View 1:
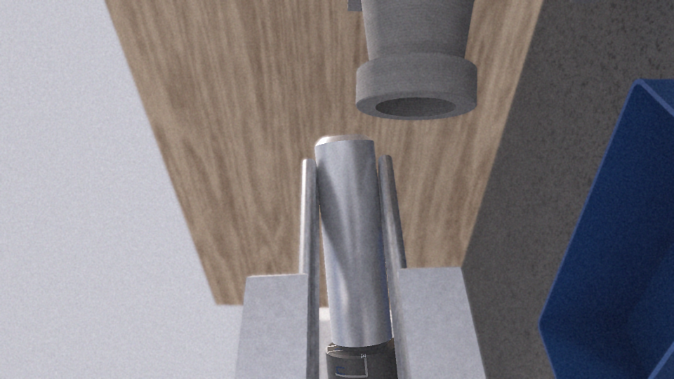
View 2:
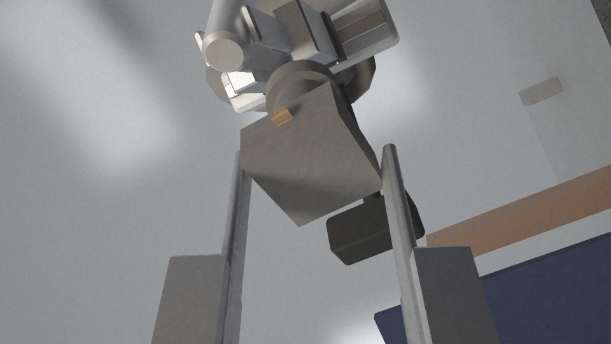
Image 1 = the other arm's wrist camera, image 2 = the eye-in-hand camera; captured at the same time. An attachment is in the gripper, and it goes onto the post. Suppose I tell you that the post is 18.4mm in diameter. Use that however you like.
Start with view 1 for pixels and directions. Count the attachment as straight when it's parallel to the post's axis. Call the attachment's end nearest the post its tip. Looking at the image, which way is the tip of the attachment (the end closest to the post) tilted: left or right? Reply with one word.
left
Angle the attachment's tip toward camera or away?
away
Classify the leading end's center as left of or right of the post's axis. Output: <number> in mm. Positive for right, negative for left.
20.3
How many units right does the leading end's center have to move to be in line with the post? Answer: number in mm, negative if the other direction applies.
-20.3
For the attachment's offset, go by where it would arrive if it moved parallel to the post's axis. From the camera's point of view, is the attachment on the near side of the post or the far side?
The near side.
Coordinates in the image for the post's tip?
[343, 138]
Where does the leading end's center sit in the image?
[415, 107]
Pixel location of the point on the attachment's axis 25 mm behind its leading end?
[416, 10]
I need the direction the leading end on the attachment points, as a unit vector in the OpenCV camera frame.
[-0.03, 1.00, -0.07]
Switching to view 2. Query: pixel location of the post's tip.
[224, 55]
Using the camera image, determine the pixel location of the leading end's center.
[301, 92]
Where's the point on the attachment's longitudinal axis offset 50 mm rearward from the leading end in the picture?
[316, 175]
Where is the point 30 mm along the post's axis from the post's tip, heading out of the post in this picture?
[215, 105]
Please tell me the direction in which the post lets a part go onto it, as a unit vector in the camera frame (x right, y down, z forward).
[-0.01, -0.74, 0.68]
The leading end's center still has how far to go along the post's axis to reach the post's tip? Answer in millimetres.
1.9 mm
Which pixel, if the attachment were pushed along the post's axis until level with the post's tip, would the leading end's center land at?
[301, 89]
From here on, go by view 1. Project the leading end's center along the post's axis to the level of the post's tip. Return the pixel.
[415, 115]
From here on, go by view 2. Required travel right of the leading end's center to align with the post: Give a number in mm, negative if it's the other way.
-31.3
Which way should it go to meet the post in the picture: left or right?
Left
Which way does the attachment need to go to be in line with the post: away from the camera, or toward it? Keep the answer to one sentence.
It needs to go toward the camera.
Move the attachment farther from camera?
No
